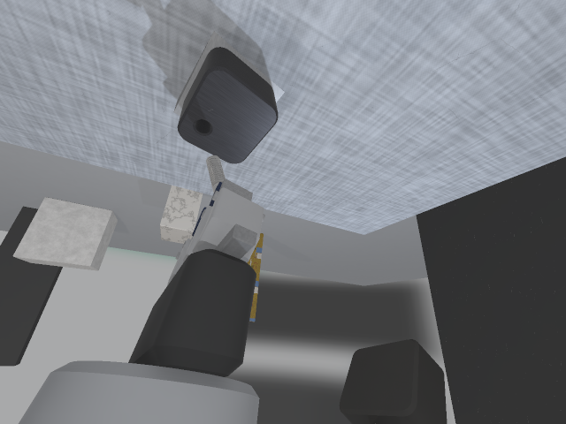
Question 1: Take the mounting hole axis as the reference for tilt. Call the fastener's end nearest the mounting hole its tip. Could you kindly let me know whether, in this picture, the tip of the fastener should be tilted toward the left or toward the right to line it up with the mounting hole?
The tip should be tilted toward the right.
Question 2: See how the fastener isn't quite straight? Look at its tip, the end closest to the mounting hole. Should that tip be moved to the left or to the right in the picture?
Right
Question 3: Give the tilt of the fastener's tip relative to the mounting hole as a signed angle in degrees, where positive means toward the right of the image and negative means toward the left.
-13°
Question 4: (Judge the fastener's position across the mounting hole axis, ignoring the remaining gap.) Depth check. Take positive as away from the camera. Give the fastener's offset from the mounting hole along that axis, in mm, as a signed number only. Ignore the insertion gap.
+10
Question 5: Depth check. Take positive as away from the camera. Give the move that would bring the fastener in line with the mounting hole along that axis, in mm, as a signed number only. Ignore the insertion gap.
-10
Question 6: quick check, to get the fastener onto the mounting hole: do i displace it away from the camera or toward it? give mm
toward the camera, 10 mm
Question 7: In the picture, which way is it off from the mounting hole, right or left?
right
